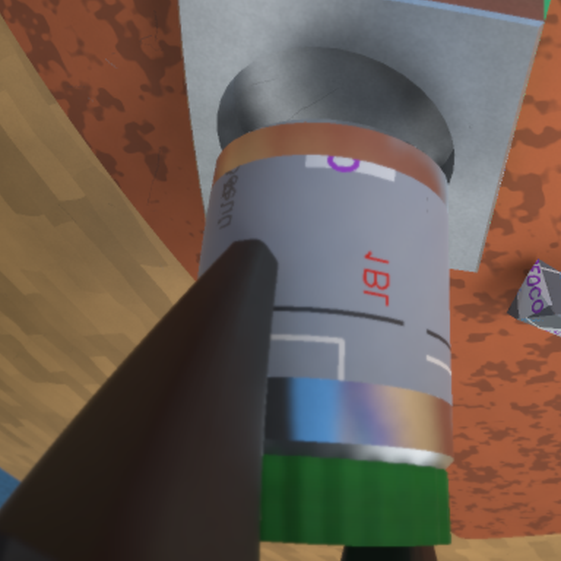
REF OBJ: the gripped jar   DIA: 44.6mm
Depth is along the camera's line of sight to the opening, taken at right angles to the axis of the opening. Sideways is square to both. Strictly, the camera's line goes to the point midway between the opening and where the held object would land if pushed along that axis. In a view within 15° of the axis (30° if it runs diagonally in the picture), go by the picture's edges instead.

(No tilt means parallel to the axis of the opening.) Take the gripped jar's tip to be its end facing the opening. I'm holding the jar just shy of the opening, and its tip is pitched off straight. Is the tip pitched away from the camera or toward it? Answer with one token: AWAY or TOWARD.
TOWARD
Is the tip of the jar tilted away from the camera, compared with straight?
No
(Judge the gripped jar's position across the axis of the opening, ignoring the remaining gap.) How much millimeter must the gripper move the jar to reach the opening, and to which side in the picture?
1 mm to the left
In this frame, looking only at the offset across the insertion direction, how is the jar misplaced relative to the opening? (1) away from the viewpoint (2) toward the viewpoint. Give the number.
2
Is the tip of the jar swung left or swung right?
It's swung left.
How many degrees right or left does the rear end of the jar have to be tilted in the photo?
9.6° left.
